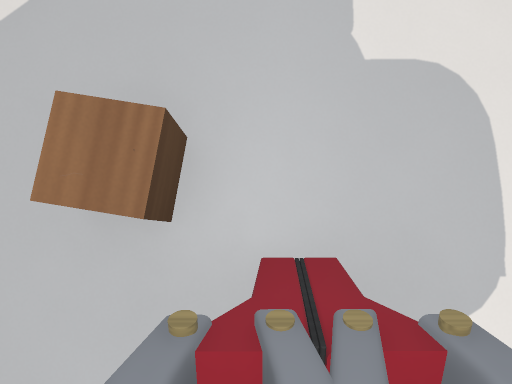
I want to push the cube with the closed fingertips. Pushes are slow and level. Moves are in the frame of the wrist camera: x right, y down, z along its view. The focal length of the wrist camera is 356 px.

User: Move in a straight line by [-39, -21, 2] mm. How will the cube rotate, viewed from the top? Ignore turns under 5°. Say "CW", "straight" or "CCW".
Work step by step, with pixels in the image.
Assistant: The push goes from [297, 292] to [134, 200].
In the image, it goes mostly left.
The center of mass is at [120, 164].
The push's line passes below the center of mass.
Pushing left, below the center of mass, turns it clockwise.
Answer: CW
